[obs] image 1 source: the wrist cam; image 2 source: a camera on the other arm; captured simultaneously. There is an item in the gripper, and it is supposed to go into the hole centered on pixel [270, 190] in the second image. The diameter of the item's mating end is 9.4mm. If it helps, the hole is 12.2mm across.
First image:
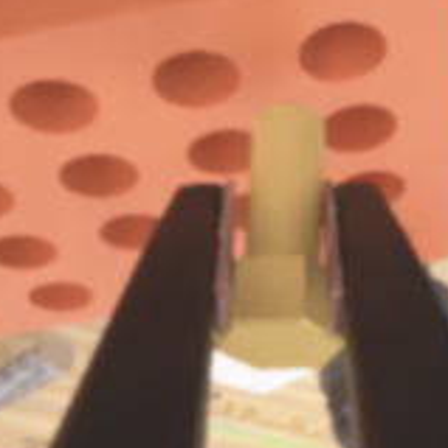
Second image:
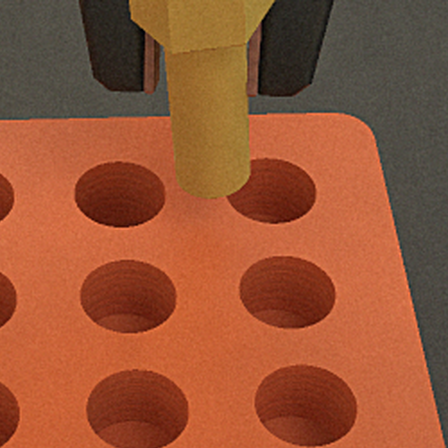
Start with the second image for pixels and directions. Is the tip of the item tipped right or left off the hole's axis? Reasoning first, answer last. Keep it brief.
Tip at (213, 179)
20 mm back along its center line: (205, 49)
If it were straight, that would be at (229, 50)
The difference has a component of 23.6 px left
At about 8.68 px/mm, that's 23.6 / 8.68 = 2.7 mm
Its tail end leans asin(2.7 / 20) = 8° that way, so its tip points right
=> right
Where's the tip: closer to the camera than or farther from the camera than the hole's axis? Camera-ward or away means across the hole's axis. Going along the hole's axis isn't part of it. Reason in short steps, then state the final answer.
The second image: tip at (213, 179), hole at (270, 190)
The first image: tip at (289, 117), hole at (342, 53)
Let g be the gap along the axis, d the offset away from the second image's camera, and s the offset to the right in the second image
s ≈ -7.5 mm
In the second image it looks 0.3 mm out along the axis: 0.73 g + 0.69 d + 0.02 s = 0.3
In the first image it looks 7.2 mm out along the axis: 0.76 g - 0.64 d + 0.12 s = 7.2
Solving: g = 5.9 mm, d = -5.6 mm
=> closer
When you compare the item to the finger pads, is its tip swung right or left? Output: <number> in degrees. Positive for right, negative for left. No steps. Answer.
3
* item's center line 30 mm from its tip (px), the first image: (279, 318)
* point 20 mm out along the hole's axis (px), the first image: (363, 175)
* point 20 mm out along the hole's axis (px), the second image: (291, 67)
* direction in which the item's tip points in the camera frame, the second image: [0.13, 0.55, 0.83]
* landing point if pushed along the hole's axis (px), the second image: (209, 213)
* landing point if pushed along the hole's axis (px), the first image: (284, 83)
